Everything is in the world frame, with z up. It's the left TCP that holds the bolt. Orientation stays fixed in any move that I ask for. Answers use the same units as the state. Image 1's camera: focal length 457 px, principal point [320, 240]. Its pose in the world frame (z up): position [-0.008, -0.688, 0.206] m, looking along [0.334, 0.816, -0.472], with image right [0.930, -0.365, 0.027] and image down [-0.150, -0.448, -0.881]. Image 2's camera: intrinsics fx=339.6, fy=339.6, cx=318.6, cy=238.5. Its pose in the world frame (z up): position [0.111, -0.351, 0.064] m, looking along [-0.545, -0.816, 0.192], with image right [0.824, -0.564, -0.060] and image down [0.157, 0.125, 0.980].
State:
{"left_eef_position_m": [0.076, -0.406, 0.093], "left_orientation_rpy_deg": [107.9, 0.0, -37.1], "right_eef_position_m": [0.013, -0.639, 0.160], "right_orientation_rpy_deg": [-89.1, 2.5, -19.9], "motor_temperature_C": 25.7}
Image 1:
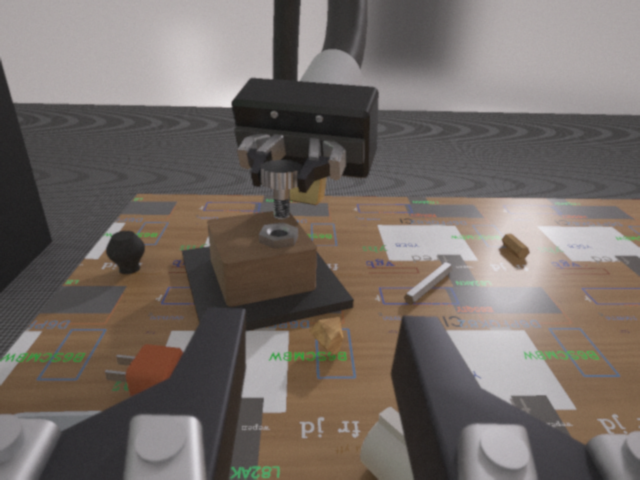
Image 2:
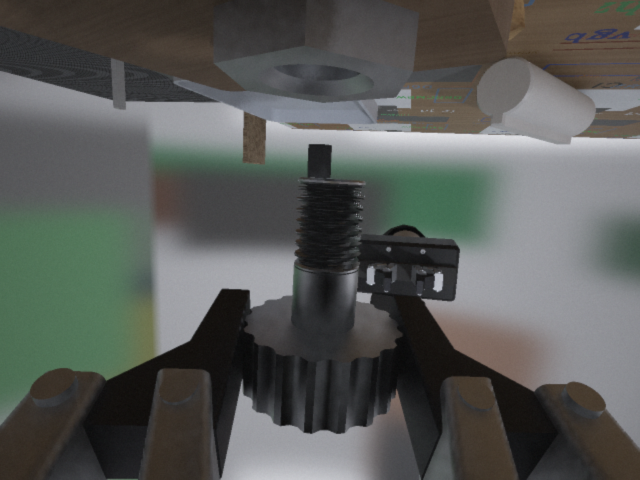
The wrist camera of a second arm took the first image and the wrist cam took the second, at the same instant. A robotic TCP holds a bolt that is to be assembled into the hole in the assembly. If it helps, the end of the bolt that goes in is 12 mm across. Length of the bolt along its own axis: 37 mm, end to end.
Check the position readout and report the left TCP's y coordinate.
-0.406 m

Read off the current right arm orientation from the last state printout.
[-89.1, 2.5, -19.9]

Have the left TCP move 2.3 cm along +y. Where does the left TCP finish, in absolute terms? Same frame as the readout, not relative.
[0.076, -0.383, 0.093]

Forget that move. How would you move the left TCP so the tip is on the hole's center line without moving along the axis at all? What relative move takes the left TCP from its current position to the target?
[-0.001, 0.005, 0.000]
